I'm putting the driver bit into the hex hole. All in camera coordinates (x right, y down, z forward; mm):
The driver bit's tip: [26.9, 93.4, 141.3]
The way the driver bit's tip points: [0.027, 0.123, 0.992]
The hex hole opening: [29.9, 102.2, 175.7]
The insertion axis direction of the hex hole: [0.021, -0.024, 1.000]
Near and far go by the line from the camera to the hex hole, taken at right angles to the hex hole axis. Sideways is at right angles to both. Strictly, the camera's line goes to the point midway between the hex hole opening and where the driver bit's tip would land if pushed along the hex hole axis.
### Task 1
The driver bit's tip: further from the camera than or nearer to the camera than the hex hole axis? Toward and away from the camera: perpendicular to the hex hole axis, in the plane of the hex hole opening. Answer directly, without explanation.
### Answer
nearer

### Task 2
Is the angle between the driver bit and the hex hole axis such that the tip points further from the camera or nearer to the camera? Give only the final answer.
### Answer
further

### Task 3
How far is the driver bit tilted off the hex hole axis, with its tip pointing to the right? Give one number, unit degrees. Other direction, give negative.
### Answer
-2
